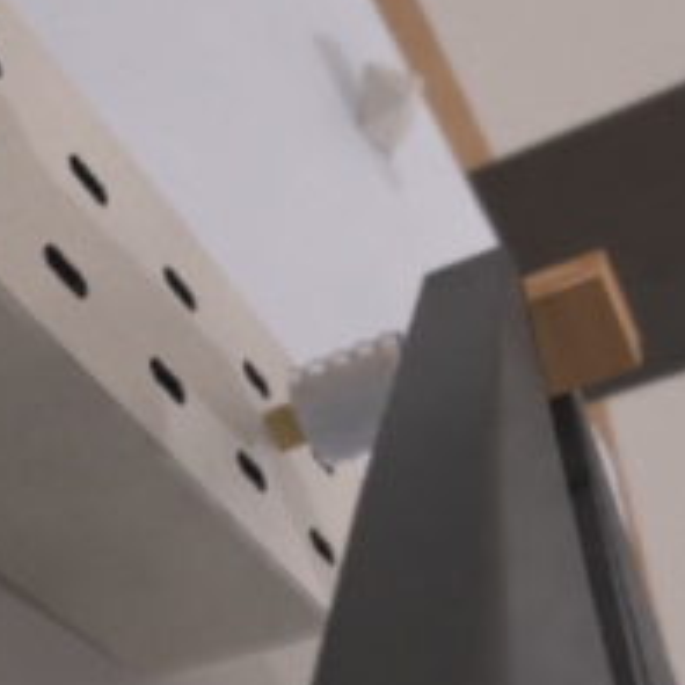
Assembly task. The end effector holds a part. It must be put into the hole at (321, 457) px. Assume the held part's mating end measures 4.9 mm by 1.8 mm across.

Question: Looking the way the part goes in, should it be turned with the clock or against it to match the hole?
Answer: Against it
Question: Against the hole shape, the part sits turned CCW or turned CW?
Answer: CW
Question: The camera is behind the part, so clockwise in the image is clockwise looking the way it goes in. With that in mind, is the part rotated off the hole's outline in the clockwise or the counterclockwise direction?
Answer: It's rotated off in the clockwise direction.
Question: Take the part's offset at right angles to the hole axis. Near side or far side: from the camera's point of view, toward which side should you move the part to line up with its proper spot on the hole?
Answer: Far side
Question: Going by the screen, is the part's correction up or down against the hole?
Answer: The correction is down on the screen.
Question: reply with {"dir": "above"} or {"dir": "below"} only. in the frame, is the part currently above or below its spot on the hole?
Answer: {"dir": "above"}
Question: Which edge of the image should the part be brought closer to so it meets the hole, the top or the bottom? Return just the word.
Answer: bottom
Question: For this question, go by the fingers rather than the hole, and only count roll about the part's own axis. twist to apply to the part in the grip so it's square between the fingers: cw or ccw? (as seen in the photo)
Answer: ccw
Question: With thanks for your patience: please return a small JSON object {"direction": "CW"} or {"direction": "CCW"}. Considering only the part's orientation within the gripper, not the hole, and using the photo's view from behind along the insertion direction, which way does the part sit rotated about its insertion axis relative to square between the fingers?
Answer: {"direction": "CW"}
